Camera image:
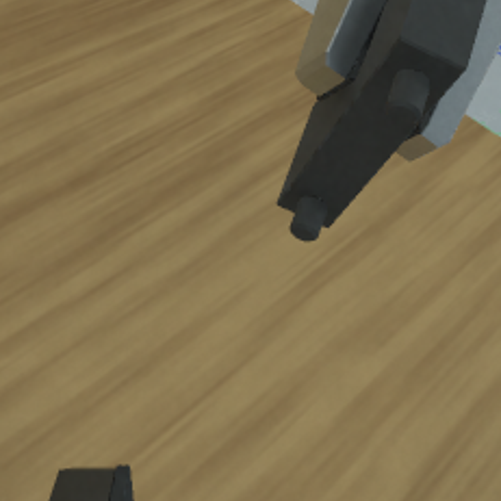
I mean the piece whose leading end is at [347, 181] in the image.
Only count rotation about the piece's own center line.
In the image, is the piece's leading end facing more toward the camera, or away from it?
toward

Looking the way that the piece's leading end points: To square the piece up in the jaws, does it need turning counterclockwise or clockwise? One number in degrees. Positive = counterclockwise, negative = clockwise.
14

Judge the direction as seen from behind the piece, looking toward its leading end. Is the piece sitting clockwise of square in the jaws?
yes
